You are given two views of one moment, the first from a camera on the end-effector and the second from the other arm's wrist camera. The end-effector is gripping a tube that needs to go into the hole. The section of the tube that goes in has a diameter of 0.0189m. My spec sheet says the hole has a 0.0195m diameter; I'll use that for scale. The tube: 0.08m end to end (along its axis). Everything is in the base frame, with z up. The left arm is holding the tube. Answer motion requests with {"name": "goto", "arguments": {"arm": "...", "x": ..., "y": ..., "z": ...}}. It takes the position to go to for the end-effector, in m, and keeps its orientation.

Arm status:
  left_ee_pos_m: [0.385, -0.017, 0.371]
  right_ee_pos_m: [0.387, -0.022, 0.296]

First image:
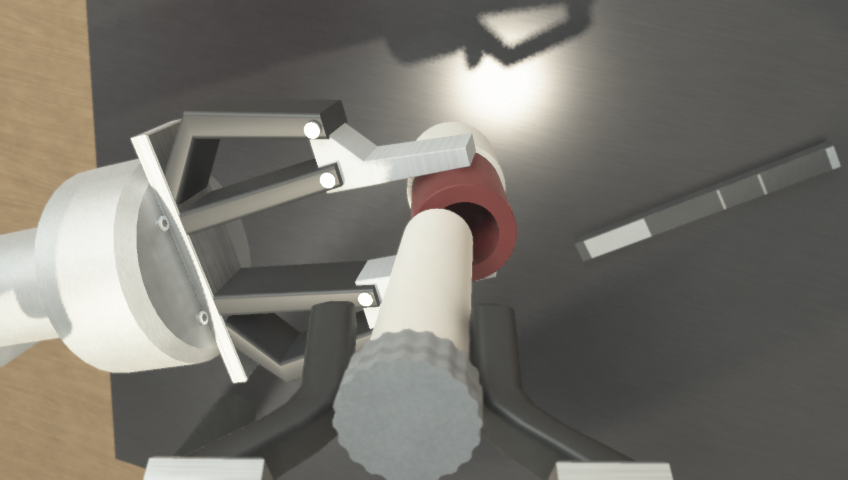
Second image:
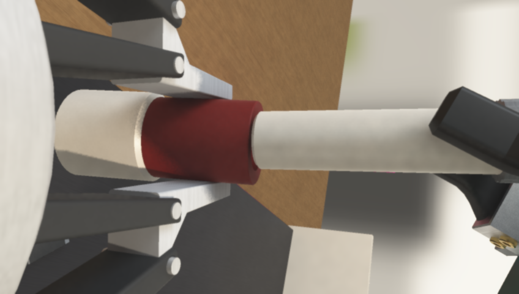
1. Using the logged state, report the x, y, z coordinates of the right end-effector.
[0.387, -0.022, 0.296]
